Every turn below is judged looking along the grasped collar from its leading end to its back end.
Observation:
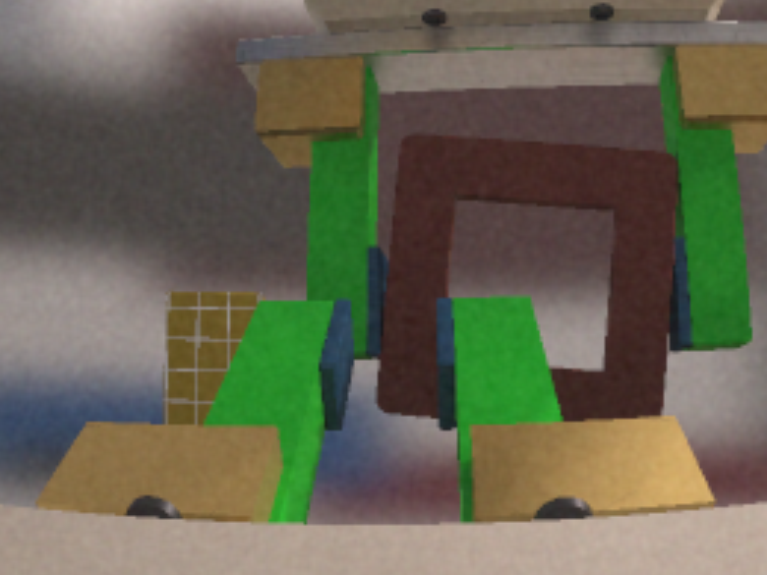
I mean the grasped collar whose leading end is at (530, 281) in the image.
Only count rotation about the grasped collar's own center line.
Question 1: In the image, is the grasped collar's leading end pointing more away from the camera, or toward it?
toward

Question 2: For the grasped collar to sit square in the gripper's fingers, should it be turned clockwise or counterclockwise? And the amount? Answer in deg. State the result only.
counterclockwise, 6°
